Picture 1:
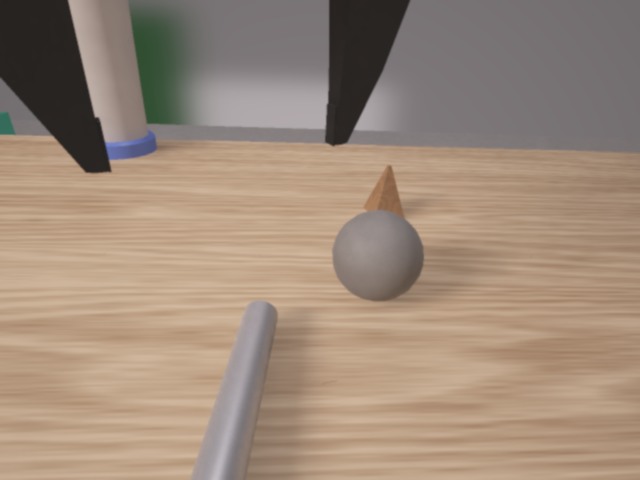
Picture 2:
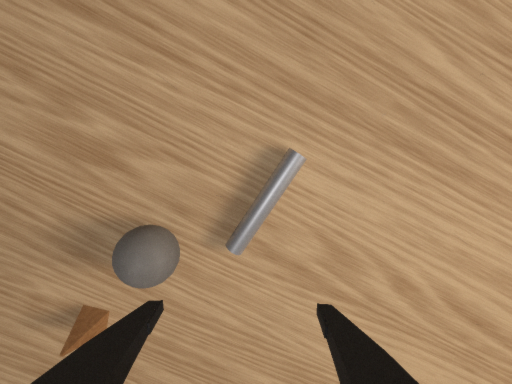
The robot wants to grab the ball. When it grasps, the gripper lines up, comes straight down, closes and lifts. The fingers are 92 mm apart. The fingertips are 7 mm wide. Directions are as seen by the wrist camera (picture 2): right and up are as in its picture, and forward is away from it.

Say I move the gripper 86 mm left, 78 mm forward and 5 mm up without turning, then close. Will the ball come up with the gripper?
Yes.

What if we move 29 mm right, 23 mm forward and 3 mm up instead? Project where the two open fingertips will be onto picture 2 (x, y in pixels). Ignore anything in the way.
(217, 283) and (348, 286)

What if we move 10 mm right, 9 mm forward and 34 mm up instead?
(184, 244) and (328, 247)
